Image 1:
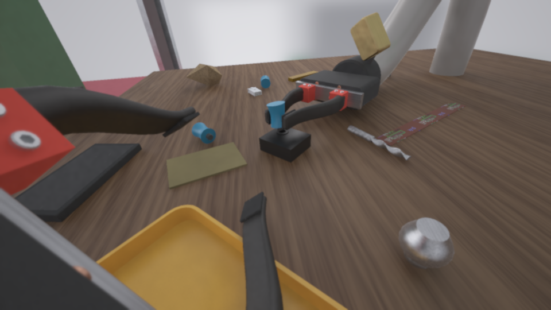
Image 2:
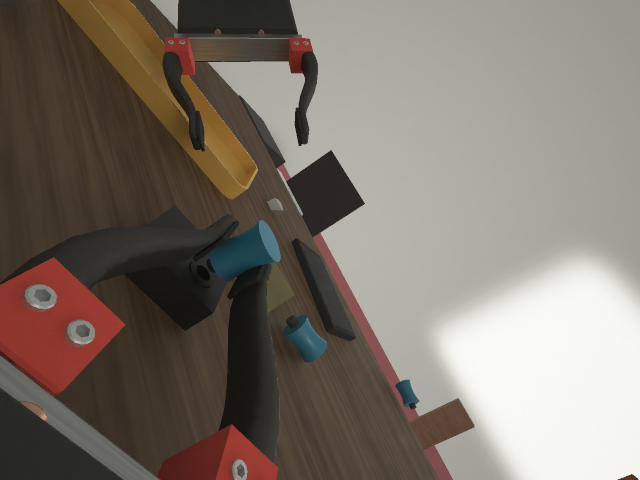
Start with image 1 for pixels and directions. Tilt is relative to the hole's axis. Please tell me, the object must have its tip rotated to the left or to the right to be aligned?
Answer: To the left.

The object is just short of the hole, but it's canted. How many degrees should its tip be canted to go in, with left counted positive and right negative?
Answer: +7°

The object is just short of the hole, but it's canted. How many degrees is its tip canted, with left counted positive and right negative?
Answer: -7°

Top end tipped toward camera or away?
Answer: away

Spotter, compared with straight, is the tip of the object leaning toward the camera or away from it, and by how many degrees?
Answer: Toward the camera, 7°

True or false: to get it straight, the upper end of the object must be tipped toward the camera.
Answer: True

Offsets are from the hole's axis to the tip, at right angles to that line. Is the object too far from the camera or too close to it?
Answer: Too close to the camera, by 2.3 mm.

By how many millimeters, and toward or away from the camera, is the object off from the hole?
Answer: 2.3 mm toward the camera.

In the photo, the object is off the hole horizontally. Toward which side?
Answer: The left side

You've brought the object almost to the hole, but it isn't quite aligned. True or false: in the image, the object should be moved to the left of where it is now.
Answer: False

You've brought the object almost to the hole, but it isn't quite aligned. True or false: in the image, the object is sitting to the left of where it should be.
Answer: True
